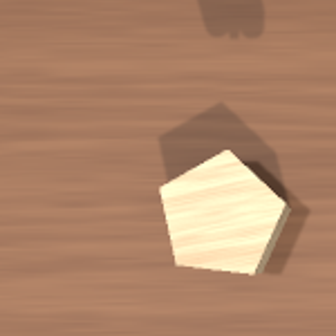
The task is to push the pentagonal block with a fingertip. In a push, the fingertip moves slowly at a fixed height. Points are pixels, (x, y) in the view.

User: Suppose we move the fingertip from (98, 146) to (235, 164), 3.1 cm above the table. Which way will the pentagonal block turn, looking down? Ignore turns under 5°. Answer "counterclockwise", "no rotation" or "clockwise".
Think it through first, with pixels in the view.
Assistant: In the view, it goes mostly right.
The center of mass is at (226, 218). Projected to the push's height, it's at (222, 217).
The push's line passes above the center of mass.
Pushing right, above the center of mass, turns it clockwise.
Answer: clockwise
